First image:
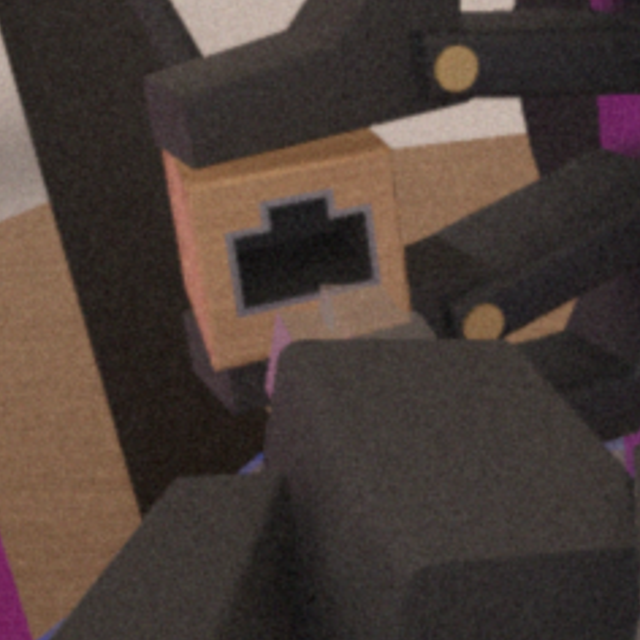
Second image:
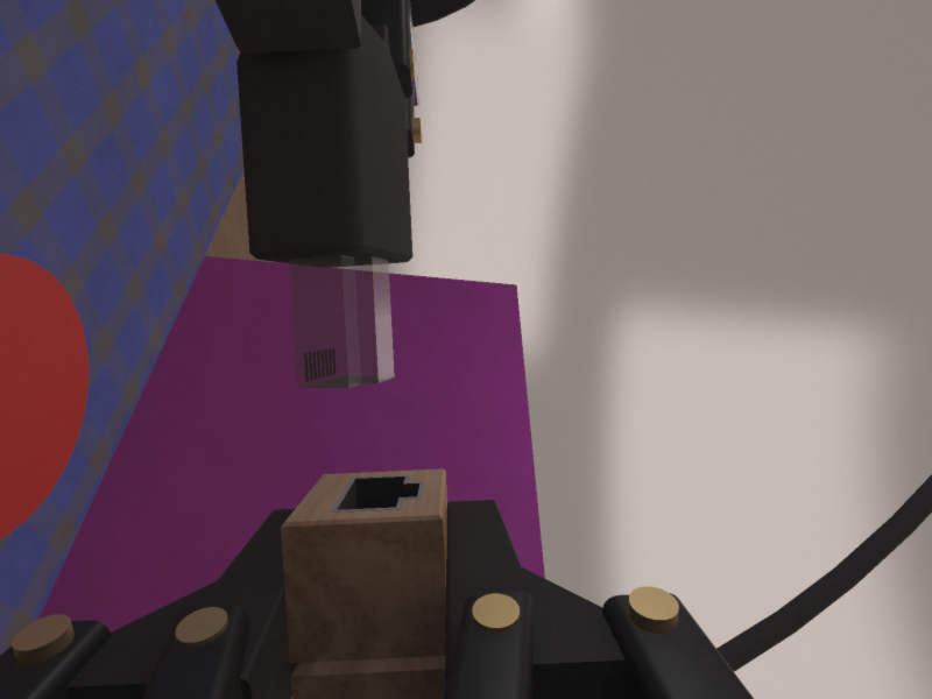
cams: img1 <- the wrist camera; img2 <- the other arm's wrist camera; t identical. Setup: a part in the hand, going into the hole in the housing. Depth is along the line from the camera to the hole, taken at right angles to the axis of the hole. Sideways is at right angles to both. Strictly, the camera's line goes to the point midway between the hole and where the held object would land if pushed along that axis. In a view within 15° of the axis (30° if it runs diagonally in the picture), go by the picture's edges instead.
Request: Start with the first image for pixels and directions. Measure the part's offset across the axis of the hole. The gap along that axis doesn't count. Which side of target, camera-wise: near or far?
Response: Far.
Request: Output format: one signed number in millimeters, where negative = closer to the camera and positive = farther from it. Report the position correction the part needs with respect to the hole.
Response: -2.6
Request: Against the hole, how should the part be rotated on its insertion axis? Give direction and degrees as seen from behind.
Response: Anticlockwise 15°
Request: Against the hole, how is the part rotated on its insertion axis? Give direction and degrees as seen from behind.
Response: Clockwise 15°
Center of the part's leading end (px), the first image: [342, 347]
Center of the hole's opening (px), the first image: [305, 259]
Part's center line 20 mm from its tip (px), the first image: [408, 458]
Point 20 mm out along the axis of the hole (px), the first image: [357, 342]
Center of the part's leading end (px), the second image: [345, 381]
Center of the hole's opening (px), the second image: [374, 492]
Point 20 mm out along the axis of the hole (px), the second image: [365, 334]
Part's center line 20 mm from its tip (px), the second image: [336, 219]
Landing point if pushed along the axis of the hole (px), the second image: [352, 492]
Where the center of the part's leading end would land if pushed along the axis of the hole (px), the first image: [307, 288]
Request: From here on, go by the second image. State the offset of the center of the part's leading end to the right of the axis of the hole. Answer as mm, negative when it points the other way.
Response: -2.7
